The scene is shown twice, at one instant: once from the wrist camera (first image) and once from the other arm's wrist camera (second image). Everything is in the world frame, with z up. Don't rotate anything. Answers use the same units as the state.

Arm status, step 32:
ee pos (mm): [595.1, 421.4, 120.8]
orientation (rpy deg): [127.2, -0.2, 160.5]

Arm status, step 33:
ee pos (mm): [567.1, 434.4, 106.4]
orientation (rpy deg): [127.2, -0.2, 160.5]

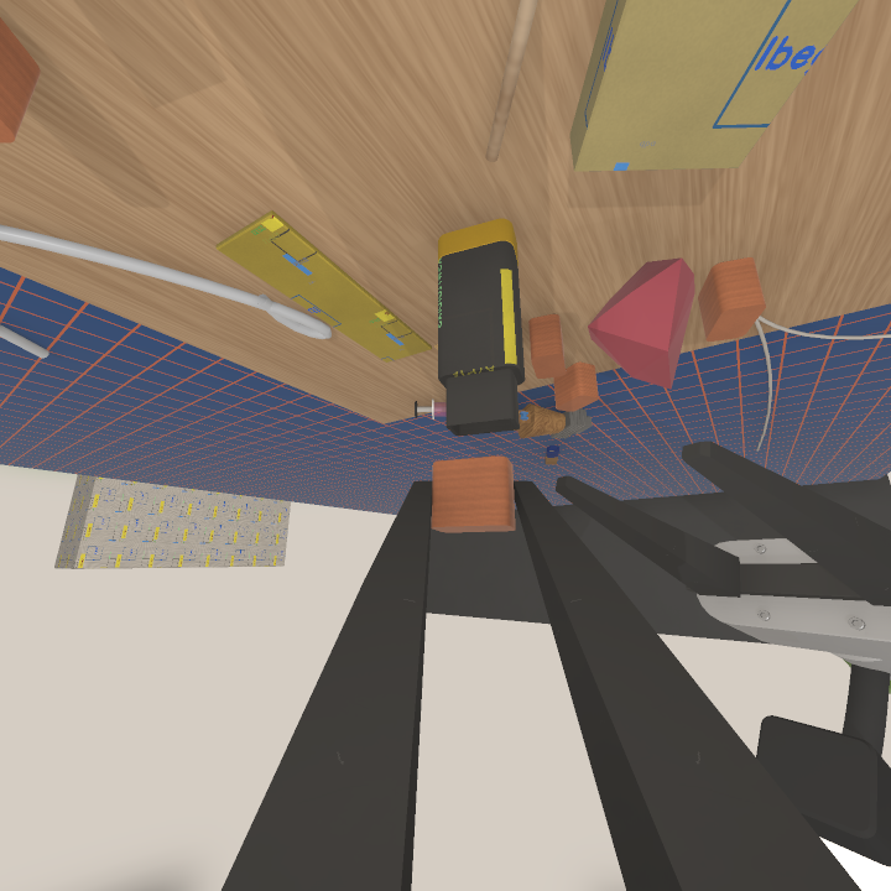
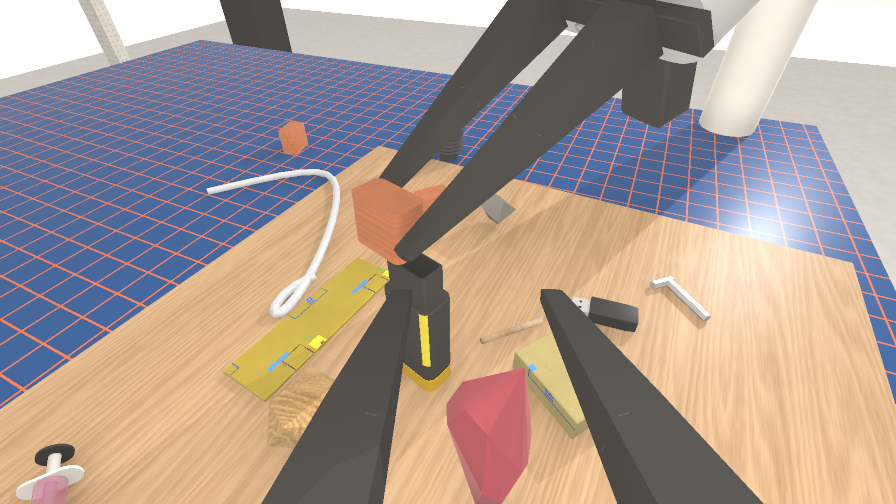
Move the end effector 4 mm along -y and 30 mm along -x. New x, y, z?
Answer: [537.1, 430.4, 106.4]
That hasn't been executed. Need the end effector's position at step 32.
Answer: [595.1, 421.4, 120.8]
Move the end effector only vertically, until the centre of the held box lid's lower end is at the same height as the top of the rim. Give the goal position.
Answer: [567.1, 434.4, 94.3]
